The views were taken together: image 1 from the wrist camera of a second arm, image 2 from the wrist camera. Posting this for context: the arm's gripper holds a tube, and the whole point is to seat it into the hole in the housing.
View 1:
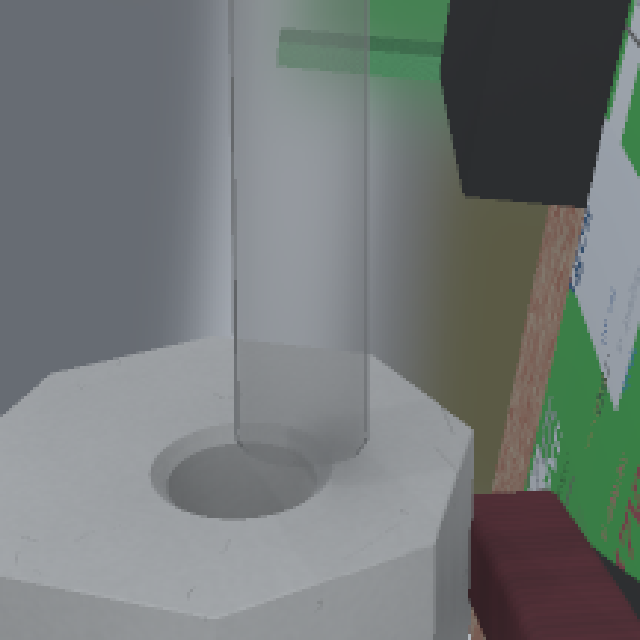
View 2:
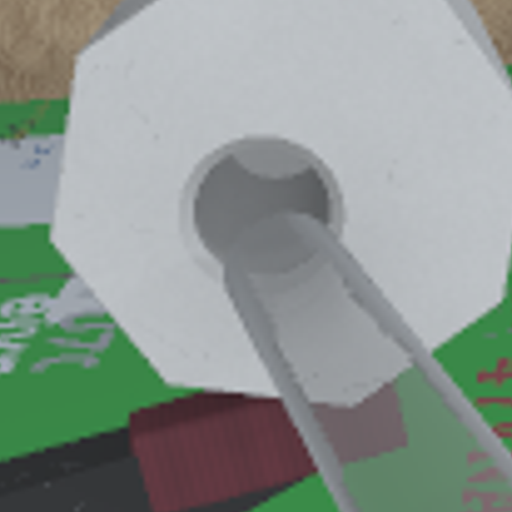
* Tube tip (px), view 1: [302, 445]
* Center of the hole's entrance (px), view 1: [241, 466]
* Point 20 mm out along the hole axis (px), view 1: [230, 260]
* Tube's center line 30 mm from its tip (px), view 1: [299, 116]
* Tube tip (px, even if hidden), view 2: [284, 268]
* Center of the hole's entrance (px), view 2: [262, 215]
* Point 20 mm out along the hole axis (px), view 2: [253, 268]
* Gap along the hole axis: 0.001 m
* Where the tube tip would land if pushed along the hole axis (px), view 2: [284, 265]
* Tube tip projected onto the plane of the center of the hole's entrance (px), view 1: [302, 457]
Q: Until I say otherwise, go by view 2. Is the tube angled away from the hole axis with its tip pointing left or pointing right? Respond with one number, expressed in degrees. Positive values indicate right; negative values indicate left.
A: -11
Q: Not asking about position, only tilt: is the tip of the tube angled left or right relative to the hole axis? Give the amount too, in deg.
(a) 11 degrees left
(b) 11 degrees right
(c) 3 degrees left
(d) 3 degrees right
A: a
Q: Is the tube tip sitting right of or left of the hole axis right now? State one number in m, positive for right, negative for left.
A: +0.002
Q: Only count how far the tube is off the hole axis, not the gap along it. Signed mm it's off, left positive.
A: -2 mm
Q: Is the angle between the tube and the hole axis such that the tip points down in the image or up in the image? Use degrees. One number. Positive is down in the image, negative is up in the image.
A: 0
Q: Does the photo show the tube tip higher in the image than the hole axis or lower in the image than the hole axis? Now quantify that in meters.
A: Lower, 0.005 m
